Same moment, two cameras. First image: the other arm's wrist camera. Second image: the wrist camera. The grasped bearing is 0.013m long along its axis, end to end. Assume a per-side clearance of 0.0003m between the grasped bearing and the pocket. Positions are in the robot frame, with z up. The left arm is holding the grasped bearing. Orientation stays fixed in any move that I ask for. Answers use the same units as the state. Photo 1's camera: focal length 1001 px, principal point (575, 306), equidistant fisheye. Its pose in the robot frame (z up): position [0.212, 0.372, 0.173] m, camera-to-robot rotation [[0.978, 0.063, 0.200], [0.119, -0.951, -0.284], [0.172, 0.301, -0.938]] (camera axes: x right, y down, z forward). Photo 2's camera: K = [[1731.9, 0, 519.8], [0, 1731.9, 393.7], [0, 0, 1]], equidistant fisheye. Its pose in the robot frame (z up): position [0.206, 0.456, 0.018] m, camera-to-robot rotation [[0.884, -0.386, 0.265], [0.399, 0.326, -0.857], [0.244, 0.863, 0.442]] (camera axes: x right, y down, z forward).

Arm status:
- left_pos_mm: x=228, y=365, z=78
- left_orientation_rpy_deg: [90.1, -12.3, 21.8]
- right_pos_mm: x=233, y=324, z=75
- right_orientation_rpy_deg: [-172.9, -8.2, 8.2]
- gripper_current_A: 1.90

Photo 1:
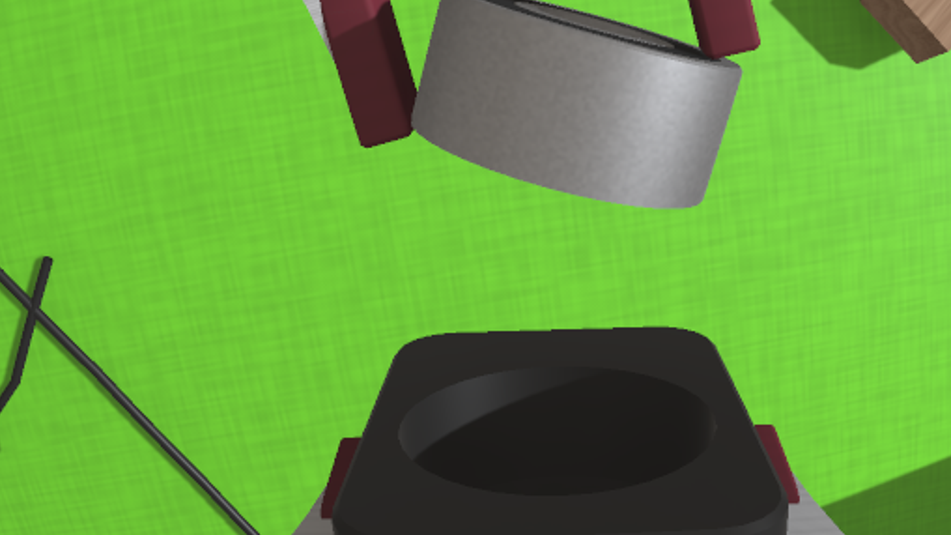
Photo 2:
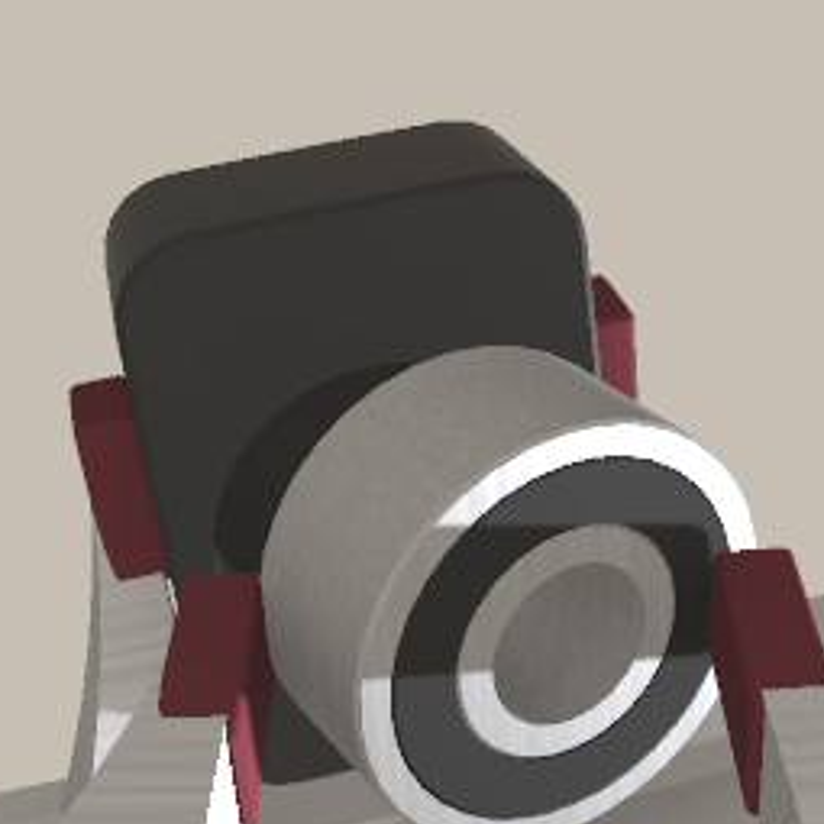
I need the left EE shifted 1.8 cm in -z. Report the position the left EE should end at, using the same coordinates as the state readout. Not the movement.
x=228, y=365, z=60
